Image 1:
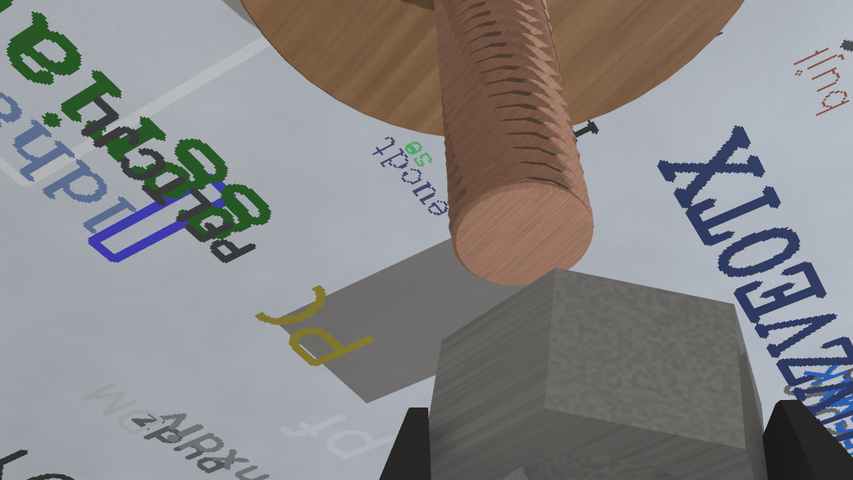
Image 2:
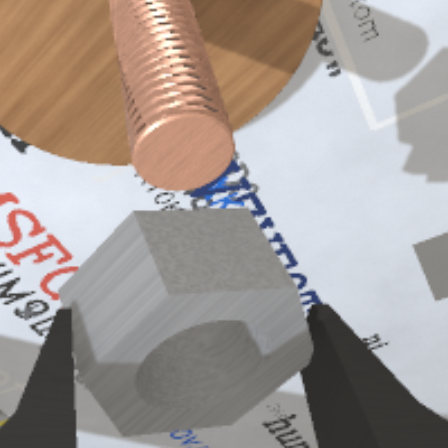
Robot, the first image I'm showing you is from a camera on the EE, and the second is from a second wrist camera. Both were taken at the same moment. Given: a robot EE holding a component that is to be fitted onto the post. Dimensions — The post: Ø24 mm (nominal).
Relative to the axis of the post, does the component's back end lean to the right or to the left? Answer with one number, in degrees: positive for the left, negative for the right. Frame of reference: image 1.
+11
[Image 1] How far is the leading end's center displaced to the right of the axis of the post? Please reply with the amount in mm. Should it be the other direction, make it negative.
+8.2
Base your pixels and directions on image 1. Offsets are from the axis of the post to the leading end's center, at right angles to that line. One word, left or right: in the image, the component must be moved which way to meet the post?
left
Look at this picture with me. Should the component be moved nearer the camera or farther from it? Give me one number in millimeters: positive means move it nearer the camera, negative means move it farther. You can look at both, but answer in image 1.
-3.8 mm
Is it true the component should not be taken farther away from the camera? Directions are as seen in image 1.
No
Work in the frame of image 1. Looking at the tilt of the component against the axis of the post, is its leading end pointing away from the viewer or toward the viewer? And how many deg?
toward, 2 deg
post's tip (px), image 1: (522, 239)
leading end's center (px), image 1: (601, 371)
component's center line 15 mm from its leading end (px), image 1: (598, 469)
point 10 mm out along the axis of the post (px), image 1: (529, 283)
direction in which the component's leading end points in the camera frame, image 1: [0.14, -0.73, 0.66]
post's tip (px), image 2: (183, 155)
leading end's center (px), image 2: (167, 283)
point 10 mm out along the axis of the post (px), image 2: (190, 186)
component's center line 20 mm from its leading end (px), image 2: (202, 365)
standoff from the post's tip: 31.8 mm
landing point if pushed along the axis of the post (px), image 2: (149, 174)
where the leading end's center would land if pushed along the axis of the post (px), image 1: (570, 213)
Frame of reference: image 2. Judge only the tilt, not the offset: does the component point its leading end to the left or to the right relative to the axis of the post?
left
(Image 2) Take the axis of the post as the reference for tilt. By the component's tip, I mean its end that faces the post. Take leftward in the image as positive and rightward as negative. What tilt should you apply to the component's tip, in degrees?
-11°
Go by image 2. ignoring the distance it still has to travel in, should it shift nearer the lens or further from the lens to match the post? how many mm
nearer the lens, 3.6 mm
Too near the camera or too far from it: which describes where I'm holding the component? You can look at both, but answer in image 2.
Too far from it.
